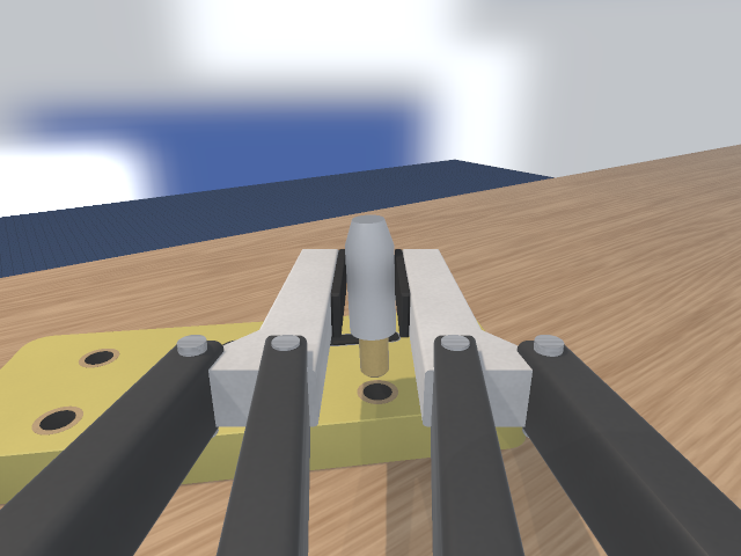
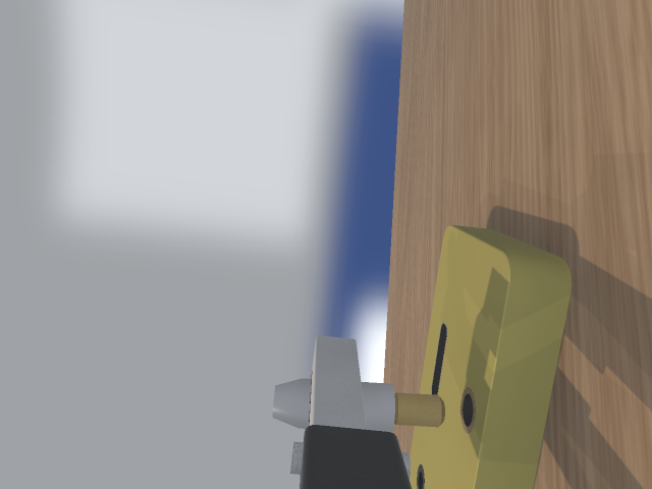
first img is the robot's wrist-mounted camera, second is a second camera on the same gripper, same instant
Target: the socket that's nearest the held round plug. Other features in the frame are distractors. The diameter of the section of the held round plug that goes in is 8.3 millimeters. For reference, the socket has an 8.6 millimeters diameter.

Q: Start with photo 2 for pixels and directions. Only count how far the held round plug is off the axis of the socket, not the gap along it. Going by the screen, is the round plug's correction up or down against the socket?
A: The correction is up on the screen.

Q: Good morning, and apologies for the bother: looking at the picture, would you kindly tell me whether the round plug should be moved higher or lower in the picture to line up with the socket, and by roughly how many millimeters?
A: Higher, by 1 mm

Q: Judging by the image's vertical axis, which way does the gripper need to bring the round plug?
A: Up

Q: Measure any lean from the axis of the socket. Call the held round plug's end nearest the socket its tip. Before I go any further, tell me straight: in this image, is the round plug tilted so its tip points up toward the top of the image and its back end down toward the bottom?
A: Yes
